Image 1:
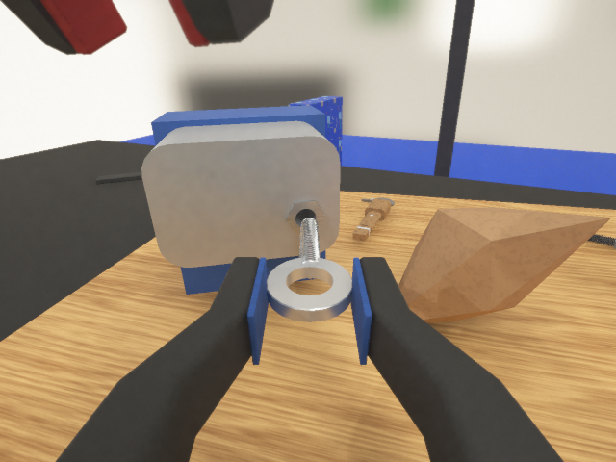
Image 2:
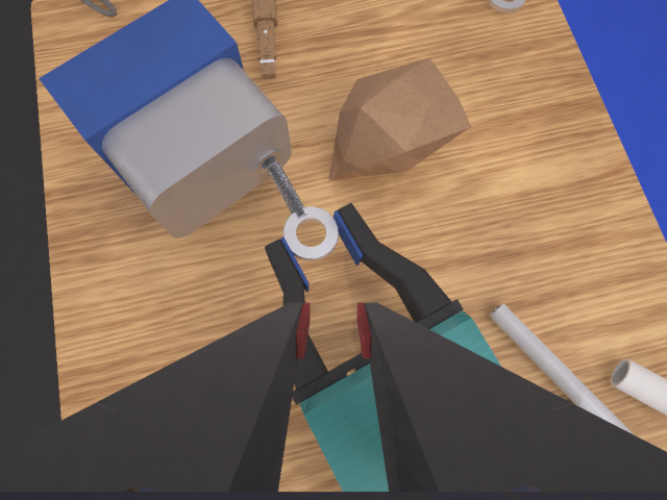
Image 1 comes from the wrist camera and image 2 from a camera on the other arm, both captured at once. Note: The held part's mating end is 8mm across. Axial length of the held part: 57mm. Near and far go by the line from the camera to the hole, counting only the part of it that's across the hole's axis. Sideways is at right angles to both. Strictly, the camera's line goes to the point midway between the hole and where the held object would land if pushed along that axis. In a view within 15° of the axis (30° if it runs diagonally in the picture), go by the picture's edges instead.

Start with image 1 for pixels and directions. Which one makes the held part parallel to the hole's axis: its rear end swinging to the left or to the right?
Right
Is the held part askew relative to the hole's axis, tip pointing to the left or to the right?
Right
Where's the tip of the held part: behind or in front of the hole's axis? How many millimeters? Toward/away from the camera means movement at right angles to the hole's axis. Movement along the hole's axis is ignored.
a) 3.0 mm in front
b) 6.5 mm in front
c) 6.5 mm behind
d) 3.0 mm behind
d
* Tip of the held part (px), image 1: [309, 225]
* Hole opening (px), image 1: [305, 218]
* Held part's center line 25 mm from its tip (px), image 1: [309, 257]
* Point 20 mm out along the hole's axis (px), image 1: [314, 238]
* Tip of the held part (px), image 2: [273, 165]
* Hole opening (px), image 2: [268, 162]
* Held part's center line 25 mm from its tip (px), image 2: [295, 205]
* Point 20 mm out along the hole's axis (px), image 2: [292, 189]
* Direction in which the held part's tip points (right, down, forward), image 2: [-0.48, -0.85, 0.20]
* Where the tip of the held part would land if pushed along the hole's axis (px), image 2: [271, 163]
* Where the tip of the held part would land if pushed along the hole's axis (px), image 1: [308, 224]
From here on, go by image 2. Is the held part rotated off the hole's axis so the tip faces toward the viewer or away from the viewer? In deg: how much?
1 degree toward
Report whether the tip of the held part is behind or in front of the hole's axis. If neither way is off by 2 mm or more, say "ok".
Behind
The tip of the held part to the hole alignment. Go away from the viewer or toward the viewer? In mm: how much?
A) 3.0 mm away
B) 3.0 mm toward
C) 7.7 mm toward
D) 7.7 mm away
B
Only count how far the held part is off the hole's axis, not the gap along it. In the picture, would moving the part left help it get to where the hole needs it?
Yes
